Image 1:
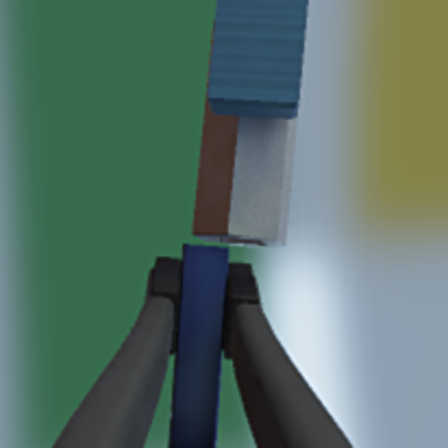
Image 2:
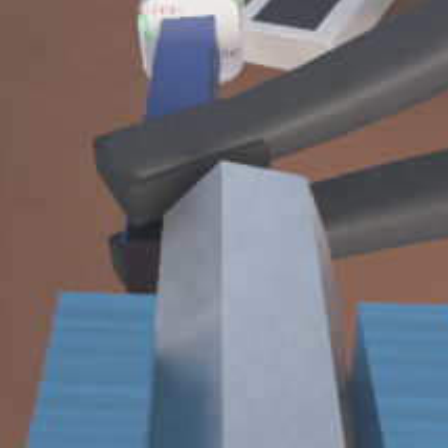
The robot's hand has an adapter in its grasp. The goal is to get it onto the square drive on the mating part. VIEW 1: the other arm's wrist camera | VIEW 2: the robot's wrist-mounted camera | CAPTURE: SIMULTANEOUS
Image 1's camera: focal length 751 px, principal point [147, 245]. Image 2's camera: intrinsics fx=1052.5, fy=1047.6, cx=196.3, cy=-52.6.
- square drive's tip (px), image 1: [205, 247]
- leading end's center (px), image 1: [239, 241]
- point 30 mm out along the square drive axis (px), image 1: [215, 107]
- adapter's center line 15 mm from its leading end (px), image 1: [246, 165]
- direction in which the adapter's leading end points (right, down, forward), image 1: [-0.11, 0.99, -0.08]
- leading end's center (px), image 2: [247, 229]
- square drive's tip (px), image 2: [165, 273]
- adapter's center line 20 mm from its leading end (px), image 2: [252, 353]
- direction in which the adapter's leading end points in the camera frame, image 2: [0.02, -0.34, 0.94]
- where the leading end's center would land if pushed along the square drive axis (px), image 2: [247, 225]
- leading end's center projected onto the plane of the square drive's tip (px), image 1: [238, 244]
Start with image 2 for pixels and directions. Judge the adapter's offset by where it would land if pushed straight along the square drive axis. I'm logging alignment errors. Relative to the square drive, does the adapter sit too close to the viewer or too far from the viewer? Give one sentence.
It sits too close to the viewer.
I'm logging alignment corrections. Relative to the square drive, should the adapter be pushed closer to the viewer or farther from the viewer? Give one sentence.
It should be pushed farther from the viewer.
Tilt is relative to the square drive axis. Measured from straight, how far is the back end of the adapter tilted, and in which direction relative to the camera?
2°, toward the camera
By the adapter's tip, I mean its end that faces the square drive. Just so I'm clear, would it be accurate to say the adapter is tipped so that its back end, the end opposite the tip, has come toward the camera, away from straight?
Yes
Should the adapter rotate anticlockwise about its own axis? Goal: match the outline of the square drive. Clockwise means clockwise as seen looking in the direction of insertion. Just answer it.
yes
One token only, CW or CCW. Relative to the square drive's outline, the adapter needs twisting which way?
CCW
